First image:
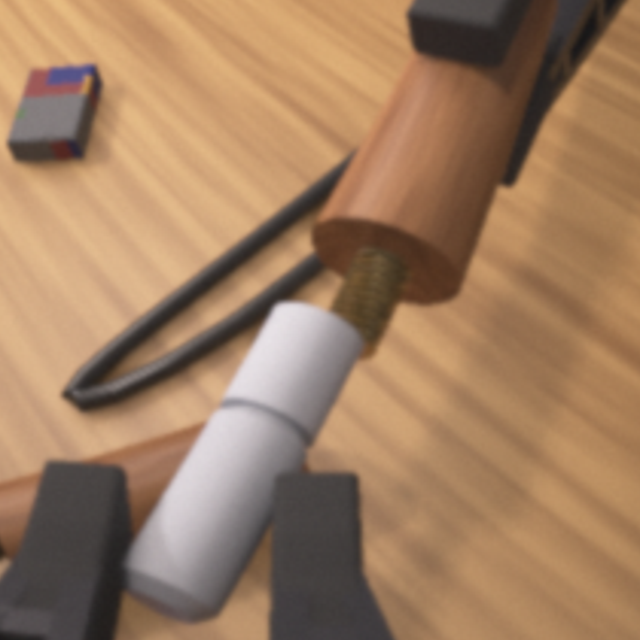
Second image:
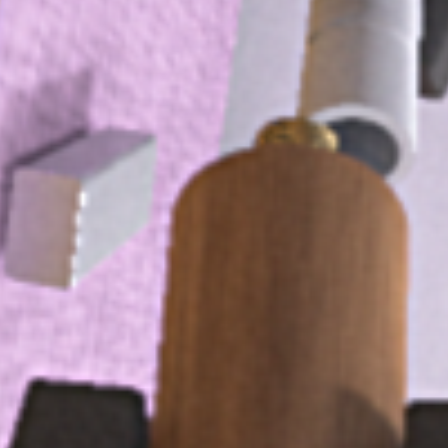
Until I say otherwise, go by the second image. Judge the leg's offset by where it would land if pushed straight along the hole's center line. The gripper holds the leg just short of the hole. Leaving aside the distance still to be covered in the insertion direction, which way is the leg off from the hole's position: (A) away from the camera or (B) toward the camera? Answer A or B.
B

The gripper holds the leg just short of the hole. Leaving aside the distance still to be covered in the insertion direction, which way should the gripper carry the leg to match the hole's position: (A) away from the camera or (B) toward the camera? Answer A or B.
A

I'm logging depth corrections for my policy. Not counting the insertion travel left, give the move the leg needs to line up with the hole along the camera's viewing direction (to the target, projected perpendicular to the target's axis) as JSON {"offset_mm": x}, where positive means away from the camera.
{"offset_mm": 1}

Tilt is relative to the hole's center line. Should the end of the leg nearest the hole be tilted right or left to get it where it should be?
right

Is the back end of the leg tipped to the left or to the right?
right

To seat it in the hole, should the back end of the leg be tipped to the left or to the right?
left

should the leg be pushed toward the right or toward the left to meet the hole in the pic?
toward the right

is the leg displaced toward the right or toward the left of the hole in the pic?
toward the left
